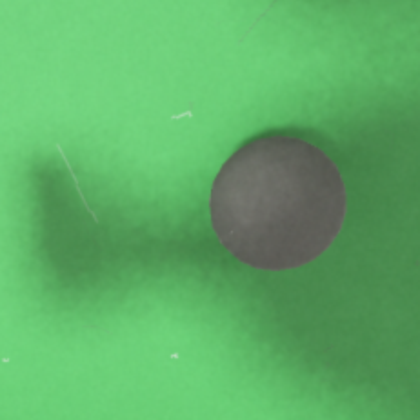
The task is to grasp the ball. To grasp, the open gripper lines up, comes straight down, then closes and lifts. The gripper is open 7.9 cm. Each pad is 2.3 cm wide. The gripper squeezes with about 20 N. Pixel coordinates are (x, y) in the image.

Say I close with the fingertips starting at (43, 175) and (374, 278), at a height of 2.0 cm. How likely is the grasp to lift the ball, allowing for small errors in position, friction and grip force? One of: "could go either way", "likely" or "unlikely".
could go either way
